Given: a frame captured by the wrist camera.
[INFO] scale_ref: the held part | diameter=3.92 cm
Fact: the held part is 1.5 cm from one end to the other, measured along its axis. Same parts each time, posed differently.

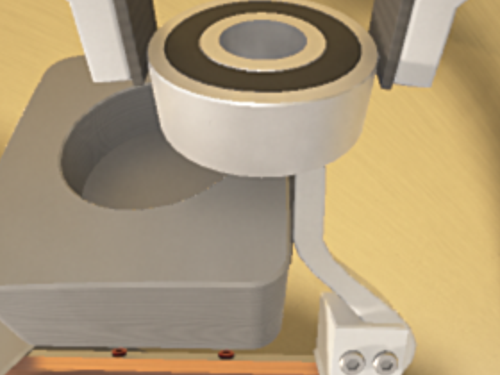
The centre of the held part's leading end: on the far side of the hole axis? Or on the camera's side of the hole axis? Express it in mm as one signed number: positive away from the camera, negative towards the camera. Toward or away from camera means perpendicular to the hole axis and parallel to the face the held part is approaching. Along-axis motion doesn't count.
-3
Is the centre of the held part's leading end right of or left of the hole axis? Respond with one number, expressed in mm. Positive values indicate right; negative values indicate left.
22

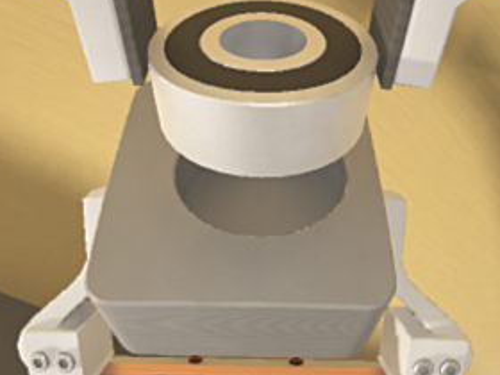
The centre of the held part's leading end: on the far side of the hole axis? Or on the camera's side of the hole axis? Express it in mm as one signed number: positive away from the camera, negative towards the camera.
-3
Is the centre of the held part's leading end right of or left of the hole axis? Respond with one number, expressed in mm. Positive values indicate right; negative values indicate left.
0

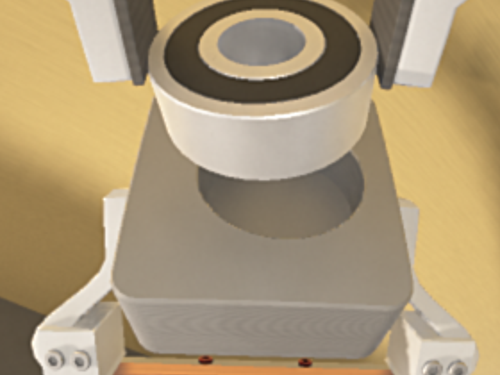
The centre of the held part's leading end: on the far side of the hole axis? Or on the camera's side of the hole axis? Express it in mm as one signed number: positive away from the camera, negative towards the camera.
-4
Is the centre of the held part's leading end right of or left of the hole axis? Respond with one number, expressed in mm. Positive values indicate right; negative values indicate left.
-5

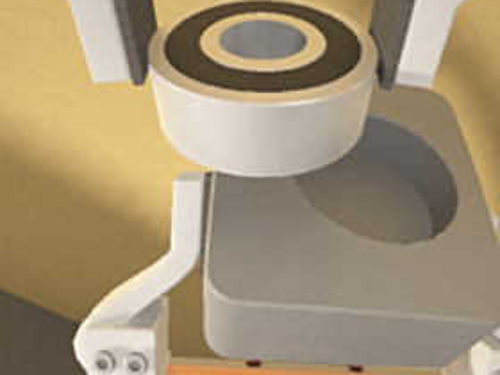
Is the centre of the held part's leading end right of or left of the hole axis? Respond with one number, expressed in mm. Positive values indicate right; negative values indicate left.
-26
